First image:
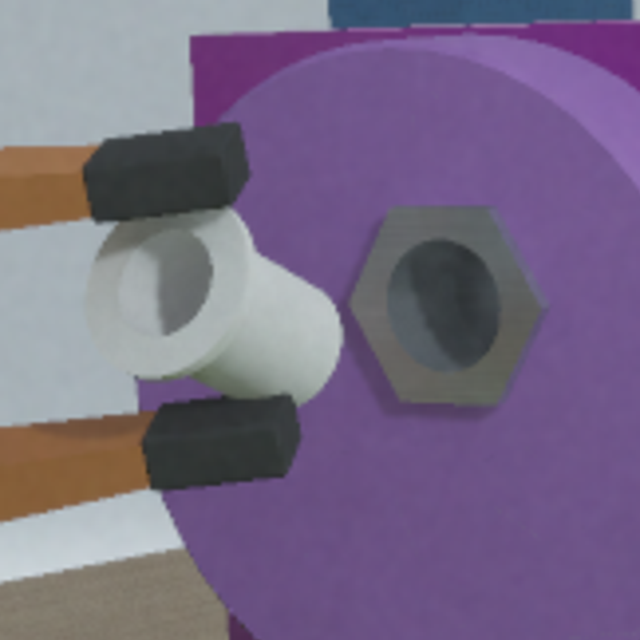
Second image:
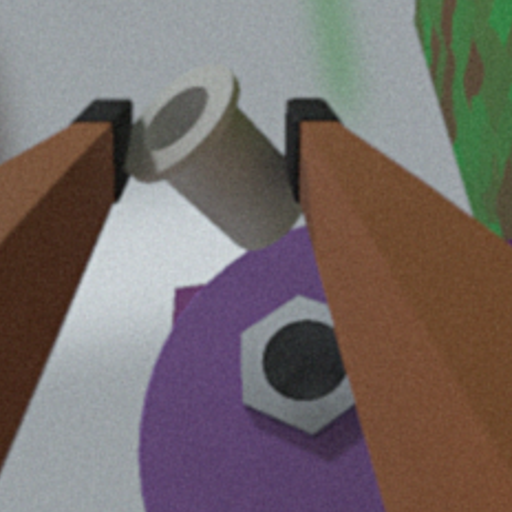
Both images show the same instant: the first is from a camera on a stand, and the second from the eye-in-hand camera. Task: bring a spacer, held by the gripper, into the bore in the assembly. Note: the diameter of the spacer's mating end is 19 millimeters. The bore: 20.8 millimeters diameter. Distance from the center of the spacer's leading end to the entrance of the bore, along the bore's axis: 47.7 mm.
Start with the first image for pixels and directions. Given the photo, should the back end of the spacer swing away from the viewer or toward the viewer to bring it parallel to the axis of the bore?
Away
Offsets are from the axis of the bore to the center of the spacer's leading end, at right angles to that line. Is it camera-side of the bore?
Yes.
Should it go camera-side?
No.
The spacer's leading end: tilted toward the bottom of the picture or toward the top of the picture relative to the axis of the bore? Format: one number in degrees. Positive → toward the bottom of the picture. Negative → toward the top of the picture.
+24.2
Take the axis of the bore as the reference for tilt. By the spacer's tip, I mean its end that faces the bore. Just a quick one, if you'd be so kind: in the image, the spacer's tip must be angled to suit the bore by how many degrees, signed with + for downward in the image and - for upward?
-24.2°
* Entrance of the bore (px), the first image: [443, 306]
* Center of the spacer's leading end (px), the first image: [283, 347]
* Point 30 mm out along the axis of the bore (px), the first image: [333, 331]
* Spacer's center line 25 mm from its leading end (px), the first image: [180, 291]
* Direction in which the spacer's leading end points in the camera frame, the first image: [0.44, 0.26, 0.86]
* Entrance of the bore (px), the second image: [305, 358]
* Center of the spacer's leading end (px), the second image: [267, 208]
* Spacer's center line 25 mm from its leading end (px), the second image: [188, 129]
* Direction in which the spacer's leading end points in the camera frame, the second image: [0.60, 0.65, 0.46]
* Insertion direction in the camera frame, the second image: [0.21, 0.79, 0.58]
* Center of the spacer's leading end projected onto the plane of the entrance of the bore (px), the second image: [303, 345]
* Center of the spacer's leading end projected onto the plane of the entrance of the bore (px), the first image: [462, 305]
